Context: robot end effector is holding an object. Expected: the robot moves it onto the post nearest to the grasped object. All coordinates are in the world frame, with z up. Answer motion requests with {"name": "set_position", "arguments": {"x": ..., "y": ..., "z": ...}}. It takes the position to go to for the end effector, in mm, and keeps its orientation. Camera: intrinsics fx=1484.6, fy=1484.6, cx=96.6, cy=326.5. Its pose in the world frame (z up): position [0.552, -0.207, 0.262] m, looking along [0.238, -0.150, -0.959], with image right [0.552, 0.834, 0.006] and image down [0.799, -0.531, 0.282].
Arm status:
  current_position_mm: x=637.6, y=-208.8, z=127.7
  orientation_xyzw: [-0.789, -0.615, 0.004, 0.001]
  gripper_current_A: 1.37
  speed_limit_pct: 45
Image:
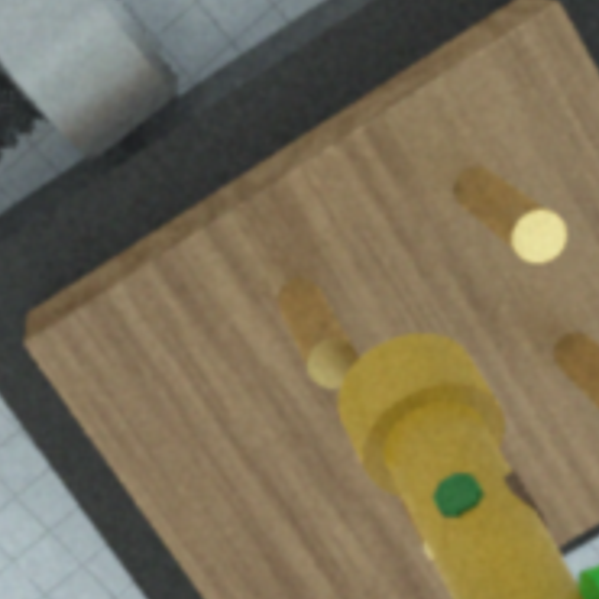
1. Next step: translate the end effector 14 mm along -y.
{"name": "set_position", "arguments": {"x": 637.6, "y": -222.8, "z": 127.7}}
